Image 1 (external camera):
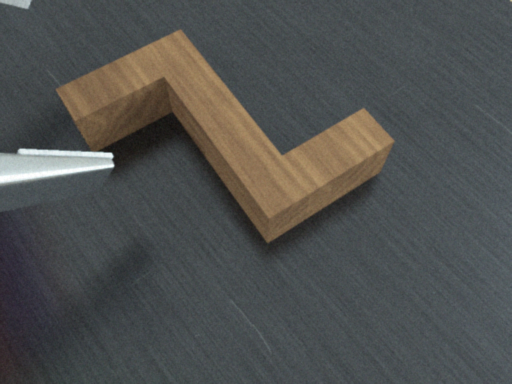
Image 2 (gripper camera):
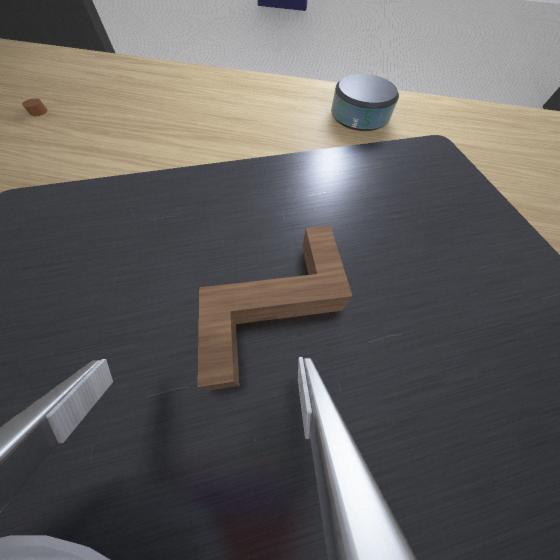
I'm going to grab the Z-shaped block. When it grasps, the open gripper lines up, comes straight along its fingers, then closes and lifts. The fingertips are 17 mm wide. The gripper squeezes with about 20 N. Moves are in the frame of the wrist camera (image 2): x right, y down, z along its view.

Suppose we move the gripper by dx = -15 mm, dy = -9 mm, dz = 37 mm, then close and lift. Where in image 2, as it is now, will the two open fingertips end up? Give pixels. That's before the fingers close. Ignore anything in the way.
(125, 338) and (273, 337)

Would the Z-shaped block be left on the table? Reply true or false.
false
